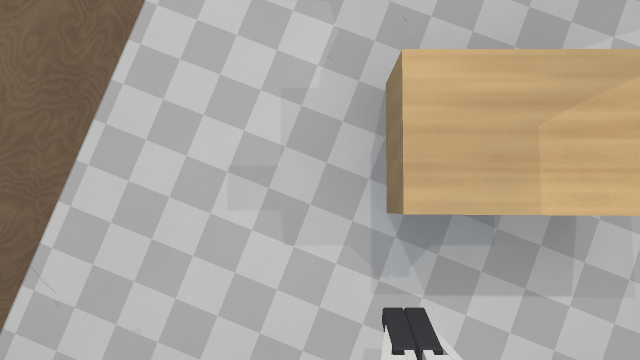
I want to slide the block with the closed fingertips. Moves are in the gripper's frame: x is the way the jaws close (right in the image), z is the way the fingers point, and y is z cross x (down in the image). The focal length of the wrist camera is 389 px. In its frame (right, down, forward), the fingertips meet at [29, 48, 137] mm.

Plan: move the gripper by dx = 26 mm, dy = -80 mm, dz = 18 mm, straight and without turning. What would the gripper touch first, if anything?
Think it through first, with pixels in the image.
Path of the gripper's tip: [403, 315] to [477, 81]
Height above the table: 23 mm to 29 mm
After 34 mm, a finger hits the block at [451, 214].
Answer: The block

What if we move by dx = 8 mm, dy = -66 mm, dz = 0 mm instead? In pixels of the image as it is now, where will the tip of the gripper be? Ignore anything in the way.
[437, 127]
